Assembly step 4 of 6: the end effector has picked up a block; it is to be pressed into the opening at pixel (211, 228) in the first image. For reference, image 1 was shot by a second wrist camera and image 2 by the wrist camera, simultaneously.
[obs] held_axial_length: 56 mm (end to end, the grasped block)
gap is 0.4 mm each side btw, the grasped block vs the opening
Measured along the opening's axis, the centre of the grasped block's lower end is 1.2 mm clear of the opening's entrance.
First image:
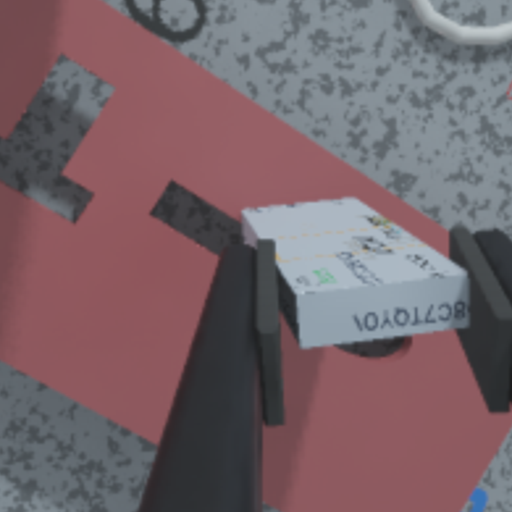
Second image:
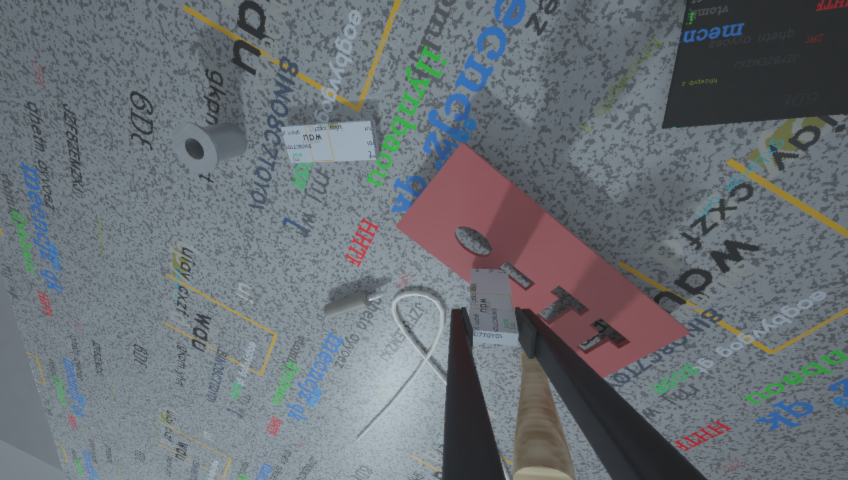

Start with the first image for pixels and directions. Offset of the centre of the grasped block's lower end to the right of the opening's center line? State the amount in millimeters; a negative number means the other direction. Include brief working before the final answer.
Tip at (299, 221), opening at (211, 228)
Gap along the axis ≈ 1.2 mm
Pushed straight in, it lands at (297, 220)
Its miss has a component of 86.6 px to the right
Scale that way ≈ 5.35 px/mm
Offset = 86.6 / 5.35 = 16.2 mm
=> 16.2
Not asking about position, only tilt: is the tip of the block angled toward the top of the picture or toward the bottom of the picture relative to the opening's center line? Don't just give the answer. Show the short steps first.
Tip at (299, 221)
50 mm back along its center line: (371, 296)
If it were straight, that would be at (397, 265)
The difference has a component of 30.8 px toward the bottom of the picture
At about 7.85 px/mm, that's 30.8 / 7.85 = 3.9 mm
Its rear end leans asin(3.9 / 50) = 4° that way, so its tip points toward the top of the picture
=> up
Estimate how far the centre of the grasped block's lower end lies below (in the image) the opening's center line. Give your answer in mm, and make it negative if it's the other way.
-1.1
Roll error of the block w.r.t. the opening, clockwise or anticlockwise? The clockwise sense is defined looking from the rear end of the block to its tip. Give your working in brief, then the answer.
Across its tip, its midline runs from (242, 227) to (355, 215)
Matched to the opening, that would run from (251, 191) to (345, 250)
So it's rolled about 38° anticlockwise
=> anticlockwise
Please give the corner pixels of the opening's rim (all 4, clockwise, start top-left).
(171, 178), (272, 242), (250, 277), (148, 215)
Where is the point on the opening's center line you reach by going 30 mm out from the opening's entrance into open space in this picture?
(241, 252)
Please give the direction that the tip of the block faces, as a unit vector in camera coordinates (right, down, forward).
[-0.14, -0.17, 0.98]
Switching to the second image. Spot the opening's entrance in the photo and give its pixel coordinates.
(516, 276)
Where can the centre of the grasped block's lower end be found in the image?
(488, 274)
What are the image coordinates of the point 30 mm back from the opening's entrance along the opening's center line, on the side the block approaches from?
(518, 309)
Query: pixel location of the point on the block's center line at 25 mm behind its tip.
(490, 297)
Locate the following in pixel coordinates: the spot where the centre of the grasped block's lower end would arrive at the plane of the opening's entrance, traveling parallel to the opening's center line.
(488, 273)
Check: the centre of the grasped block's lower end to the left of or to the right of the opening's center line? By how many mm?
16.1 mm left
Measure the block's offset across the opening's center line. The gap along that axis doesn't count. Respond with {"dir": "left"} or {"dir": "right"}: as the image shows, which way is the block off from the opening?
{"dir": "left"}
